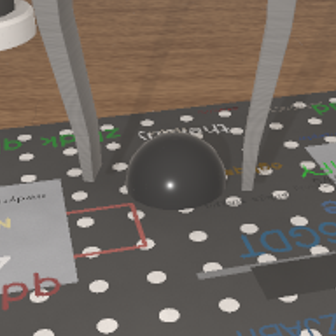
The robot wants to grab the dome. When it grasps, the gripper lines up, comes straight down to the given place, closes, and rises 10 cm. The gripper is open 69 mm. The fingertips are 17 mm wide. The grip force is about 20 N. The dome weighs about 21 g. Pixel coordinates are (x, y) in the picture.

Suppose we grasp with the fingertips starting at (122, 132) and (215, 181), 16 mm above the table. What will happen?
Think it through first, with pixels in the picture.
Way in: clear.
The fingers overlap it by 9 mm from their tips.
They meet a corner or a slope.
That's too steep for friction to hold.
Answer: It slips out of the fingers as they lift.
